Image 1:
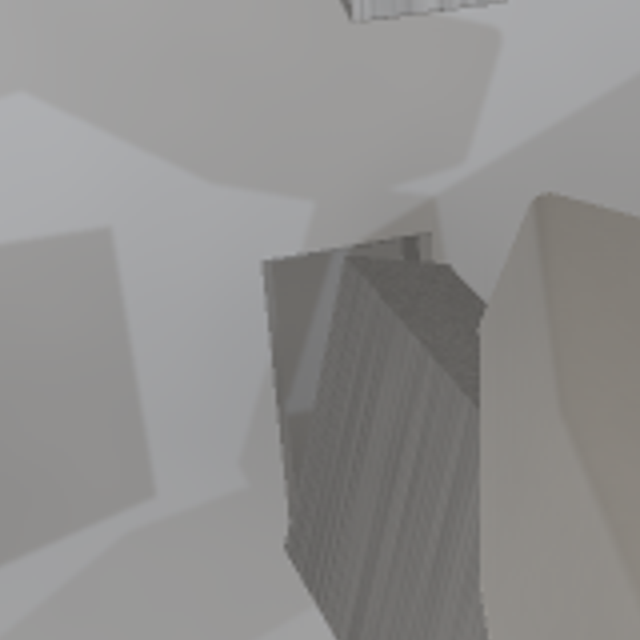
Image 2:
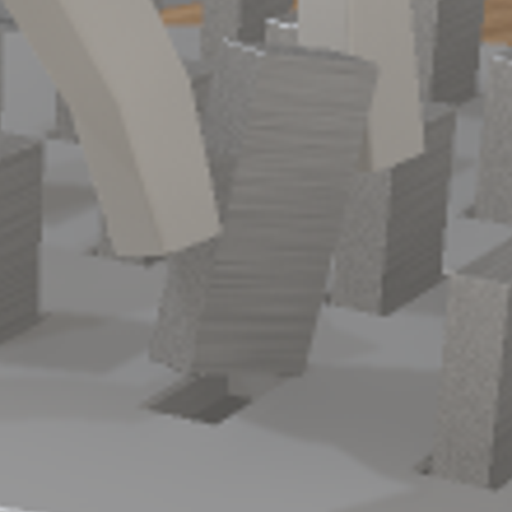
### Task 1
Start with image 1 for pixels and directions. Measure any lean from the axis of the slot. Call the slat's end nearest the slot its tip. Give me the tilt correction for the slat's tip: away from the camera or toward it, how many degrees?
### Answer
Toward the camera, 8.4°
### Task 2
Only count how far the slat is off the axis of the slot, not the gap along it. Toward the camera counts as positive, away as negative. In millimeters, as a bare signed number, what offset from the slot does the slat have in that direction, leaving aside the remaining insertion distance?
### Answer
1
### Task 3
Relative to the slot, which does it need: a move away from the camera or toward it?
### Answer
away
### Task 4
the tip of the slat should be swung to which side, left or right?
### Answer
right
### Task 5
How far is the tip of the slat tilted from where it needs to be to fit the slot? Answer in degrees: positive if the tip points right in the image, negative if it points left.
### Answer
-8.0°
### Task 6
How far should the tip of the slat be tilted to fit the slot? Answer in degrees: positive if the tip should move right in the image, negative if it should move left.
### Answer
+8.0°
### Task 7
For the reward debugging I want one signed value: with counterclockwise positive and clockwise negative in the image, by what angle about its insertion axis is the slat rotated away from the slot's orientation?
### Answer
-18.1°
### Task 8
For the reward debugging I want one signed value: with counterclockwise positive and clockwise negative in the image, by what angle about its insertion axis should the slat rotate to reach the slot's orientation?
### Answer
18.1°
